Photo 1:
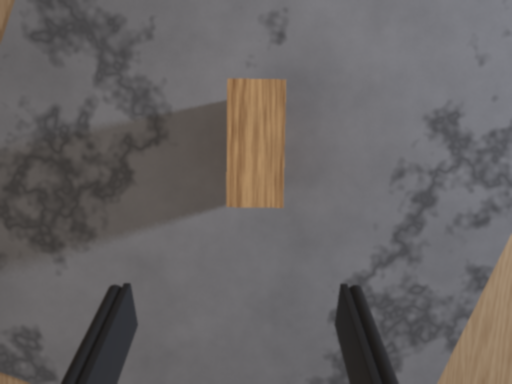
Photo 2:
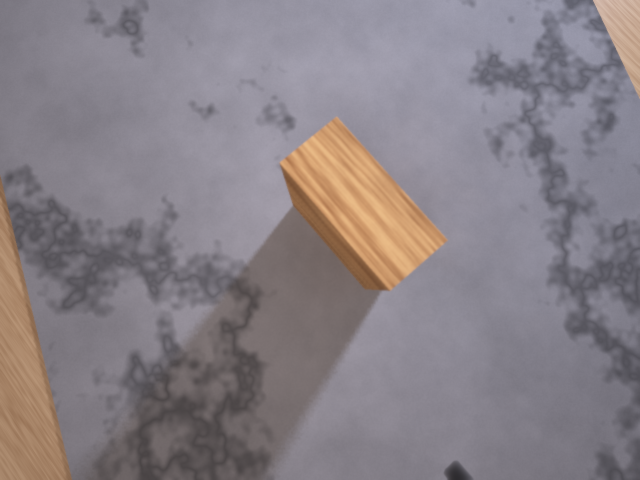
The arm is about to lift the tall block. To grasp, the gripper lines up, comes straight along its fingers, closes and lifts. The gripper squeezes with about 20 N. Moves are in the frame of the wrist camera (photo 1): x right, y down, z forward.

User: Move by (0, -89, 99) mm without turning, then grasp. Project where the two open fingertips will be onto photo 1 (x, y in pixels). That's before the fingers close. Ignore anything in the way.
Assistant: (193, 88) and (298, 89)

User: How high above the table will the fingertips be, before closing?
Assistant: 60 mm

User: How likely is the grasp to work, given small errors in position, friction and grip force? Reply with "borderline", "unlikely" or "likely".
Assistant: likely
